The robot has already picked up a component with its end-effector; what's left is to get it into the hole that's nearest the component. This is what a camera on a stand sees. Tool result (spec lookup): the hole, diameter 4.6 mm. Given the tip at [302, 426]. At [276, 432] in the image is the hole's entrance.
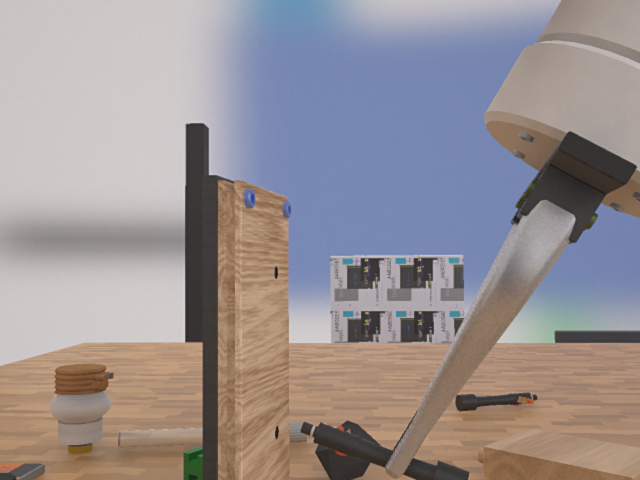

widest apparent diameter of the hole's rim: 13 px
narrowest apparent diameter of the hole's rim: 3 px
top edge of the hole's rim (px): [277, 426]
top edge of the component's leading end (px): [304, 421]
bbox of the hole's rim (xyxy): [275, 426, 278, 438]
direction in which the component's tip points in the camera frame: [-0.93, -0.28, 0.22]
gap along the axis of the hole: 11.2 mm
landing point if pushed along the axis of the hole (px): [272, 425]
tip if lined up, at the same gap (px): [306, 434]

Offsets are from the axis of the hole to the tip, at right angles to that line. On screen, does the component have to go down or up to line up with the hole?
Down

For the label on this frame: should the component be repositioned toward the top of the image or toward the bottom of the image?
Bottom

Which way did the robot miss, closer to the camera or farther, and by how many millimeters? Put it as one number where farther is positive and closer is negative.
-6.4 mm

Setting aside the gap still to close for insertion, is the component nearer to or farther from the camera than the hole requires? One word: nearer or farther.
nearer
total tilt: 17 degrees
